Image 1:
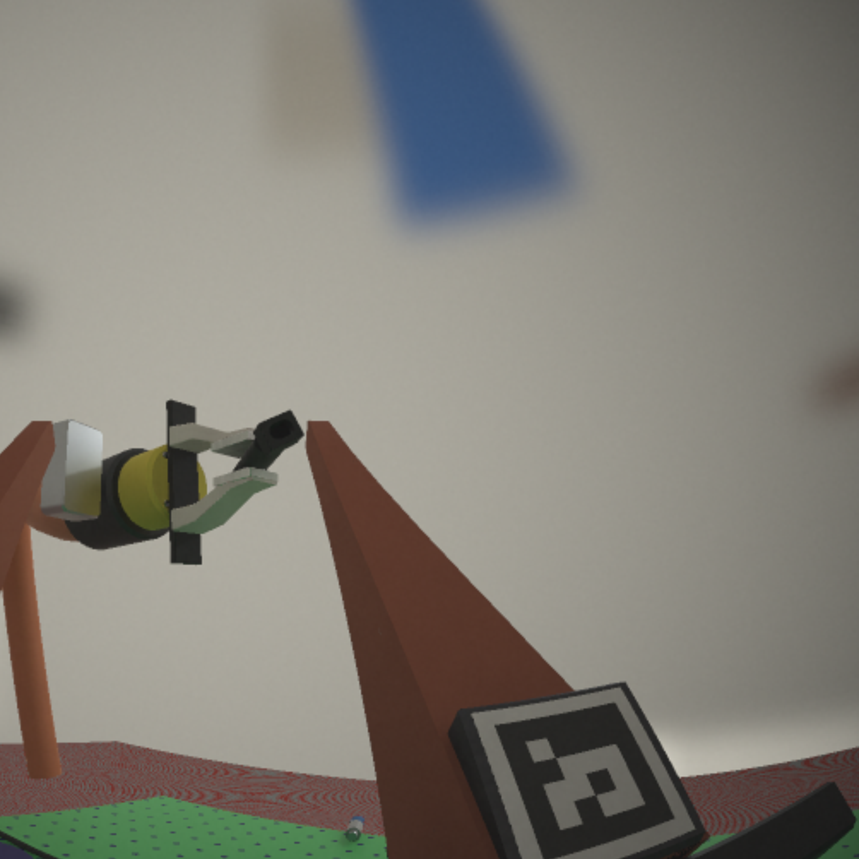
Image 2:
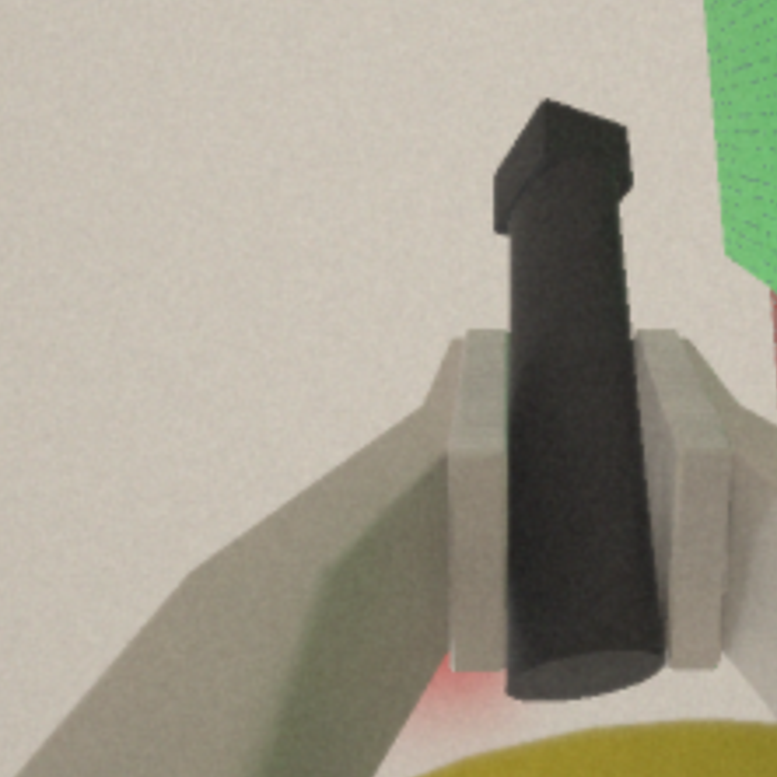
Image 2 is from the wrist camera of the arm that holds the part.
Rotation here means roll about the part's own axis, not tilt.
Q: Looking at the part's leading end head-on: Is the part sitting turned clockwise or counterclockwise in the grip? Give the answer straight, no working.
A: Counterclockwise
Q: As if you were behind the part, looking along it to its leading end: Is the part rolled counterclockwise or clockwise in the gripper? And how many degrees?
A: Clockwise, 23.9 degrees
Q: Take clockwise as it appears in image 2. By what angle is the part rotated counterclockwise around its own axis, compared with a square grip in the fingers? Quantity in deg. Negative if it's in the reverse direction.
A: -23.9
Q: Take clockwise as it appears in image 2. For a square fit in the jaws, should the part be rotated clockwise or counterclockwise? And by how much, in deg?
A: Counterclockwise, 23.9 degrees
